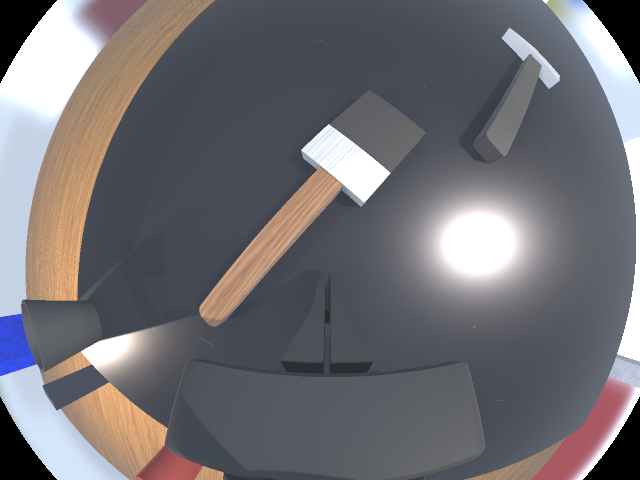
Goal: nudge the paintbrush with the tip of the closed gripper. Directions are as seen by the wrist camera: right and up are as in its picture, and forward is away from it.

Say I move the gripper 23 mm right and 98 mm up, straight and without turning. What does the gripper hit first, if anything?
The paintbrush
